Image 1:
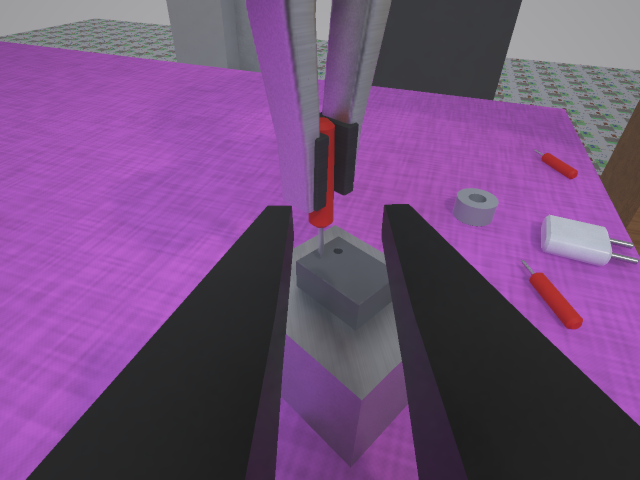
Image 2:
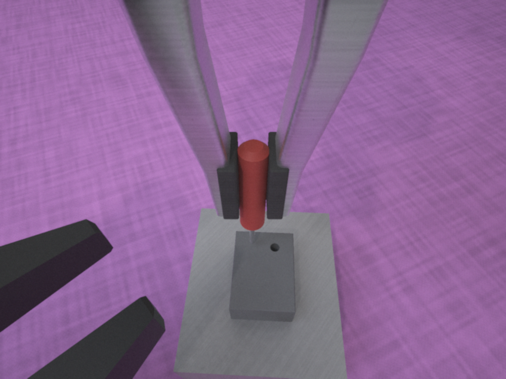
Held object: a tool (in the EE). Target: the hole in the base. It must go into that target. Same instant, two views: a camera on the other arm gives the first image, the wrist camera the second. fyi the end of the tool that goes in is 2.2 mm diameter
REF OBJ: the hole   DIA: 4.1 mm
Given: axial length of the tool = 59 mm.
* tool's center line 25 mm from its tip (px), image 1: [320, 206]
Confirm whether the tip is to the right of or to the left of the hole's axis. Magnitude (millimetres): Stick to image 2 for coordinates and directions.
left, 10.3 mm
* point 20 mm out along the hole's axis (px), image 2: [277, 224]
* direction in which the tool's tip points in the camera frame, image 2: [-0.01, 0.64, 0.77]
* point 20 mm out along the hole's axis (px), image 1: [340, 212]
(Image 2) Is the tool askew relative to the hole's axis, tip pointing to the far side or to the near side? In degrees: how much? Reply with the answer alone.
near side, 3°
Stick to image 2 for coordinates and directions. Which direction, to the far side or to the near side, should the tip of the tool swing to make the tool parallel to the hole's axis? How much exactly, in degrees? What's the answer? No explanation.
far side, 3°
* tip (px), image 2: [251, 244]
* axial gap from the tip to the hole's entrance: 1.5 mm
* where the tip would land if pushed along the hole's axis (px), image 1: [321, 260]
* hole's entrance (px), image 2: [274, 247]
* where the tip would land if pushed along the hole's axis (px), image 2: [251, 245]
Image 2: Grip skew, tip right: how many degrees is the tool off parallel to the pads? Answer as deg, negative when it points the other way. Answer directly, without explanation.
-1
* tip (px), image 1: [321, 258]
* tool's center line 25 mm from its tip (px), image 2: [252, 211]
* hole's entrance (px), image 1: [338, 250]
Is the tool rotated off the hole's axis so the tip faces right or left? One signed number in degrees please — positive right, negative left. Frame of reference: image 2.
0
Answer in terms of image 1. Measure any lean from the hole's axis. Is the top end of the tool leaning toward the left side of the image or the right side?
Left side
